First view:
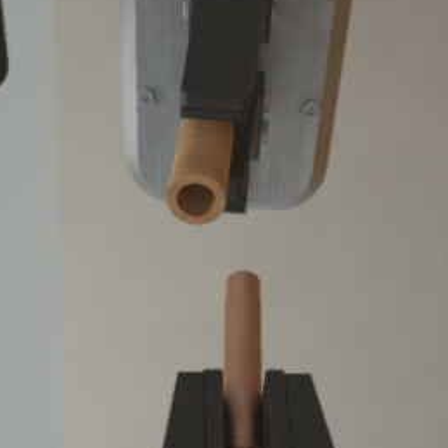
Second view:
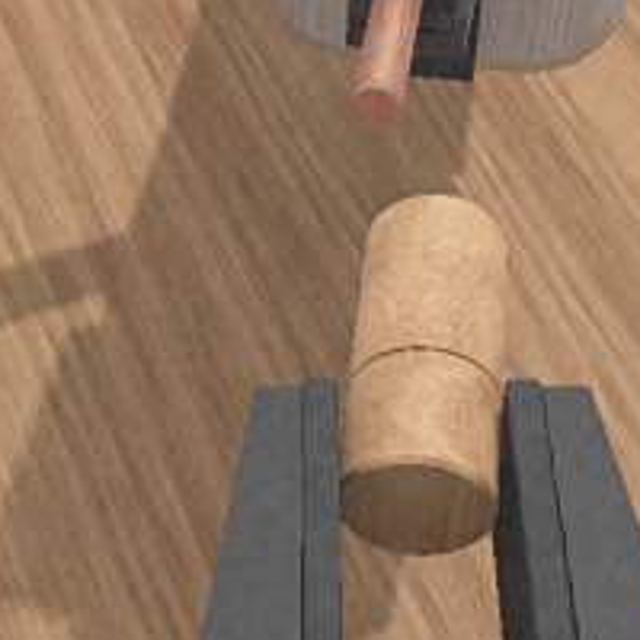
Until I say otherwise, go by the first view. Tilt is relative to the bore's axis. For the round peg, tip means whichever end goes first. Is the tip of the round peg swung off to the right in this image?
No.
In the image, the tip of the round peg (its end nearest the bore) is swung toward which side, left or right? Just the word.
left
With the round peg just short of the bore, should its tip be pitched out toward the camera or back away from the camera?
Back away from the camera
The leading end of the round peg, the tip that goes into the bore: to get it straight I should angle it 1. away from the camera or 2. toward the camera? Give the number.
1
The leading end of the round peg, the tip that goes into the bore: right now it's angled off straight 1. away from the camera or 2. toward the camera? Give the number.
2
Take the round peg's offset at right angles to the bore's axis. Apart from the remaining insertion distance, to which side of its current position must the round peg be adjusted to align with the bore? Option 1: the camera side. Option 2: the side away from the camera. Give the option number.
2
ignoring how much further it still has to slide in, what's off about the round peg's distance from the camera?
it's too close
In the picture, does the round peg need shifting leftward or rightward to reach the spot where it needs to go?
It needs shifting leftward.
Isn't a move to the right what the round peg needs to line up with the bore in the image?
No
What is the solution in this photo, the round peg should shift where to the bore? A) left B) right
A
